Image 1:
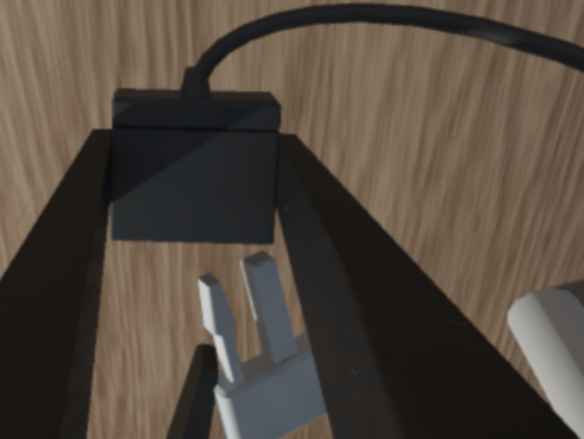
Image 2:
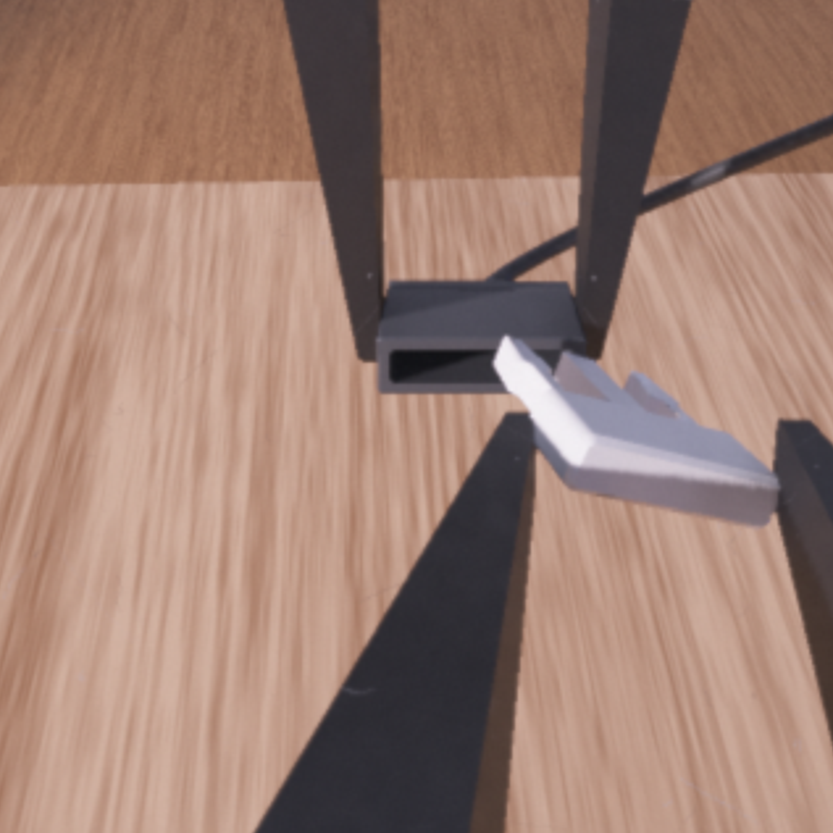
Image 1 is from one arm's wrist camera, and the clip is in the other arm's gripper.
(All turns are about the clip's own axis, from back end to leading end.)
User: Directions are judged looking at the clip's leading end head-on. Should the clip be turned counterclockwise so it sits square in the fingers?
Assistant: No

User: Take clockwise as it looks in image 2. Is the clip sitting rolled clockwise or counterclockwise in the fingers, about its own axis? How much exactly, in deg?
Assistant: 23° clockwise

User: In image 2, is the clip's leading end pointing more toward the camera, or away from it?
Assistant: Away

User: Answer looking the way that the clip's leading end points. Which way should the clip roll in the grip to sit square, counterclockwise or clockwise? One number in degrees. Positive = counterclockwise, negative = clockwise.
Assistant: +23

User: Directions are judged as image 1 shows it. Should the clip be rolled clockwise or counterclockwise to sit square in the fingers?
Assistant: Clockwise
